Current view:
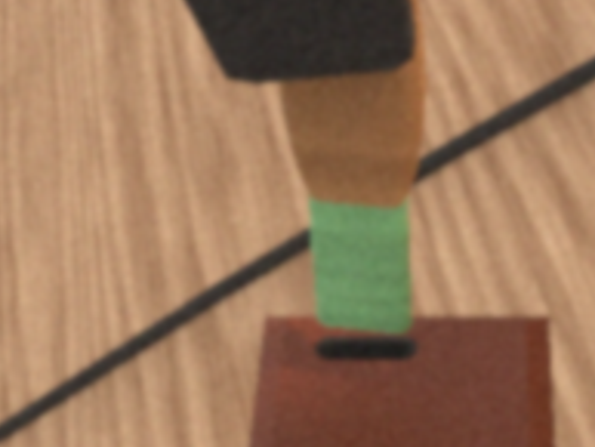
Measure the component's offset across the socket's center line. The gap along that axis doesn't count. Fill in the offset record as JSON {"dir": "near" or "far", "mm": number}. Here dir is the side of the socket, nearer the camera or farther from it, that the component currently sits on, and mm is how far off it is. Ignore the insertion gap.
{"dir": "near", "mm": 2.4}
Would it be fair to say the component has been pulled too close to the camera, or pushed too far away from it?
pulled
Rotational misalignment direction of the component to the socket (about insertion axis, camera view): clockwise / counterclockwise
clockwise
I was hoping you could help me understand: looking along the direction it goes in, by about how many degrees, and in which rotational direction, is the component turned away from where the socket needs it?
11° clockwise
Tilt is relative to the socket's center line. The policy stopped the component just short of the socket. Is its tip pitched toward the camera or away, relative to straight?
Its tip is pitched toward the camera.
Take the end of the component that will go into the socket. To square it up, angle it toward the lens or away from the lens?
Away from the lens
